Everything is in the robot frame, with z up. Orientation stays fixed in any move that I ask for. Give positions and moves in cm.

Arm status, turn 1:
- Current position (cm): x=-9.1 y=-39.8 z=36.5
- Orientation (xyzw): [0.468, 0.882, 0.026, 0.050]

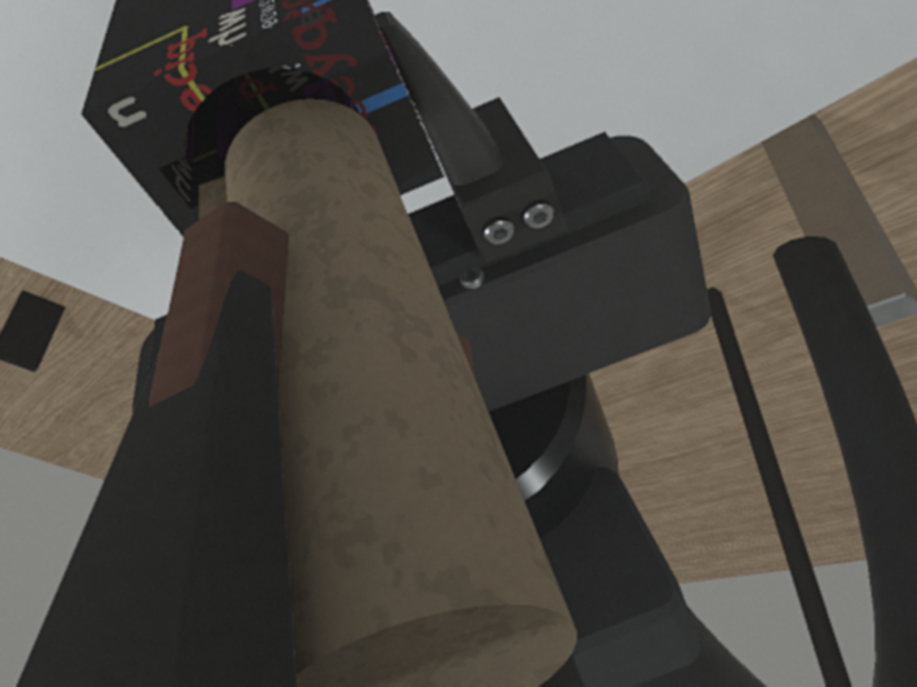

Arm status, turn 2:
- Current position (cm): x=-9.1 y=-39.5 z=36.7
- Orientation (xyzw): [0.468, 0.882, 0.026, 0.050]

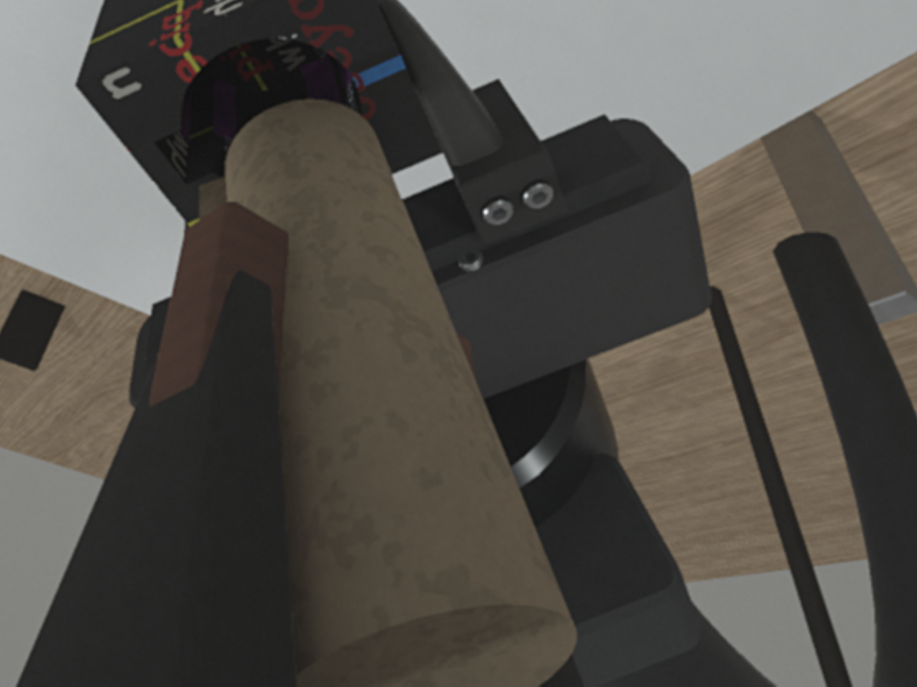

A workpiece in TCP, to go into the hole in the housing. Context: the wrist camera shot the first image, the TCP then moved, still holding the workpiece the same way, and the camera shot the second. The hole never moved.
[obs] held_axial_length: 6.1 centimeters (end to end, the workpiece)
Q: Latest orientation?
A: [0.468, 0.882, 0.026, 0.050]

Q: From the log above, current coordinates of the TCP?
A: x=-9.1 y=-39.5 z=36.7

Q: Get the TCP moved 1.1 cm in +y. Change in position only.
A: x=0.0 y=1.1 z=0.0
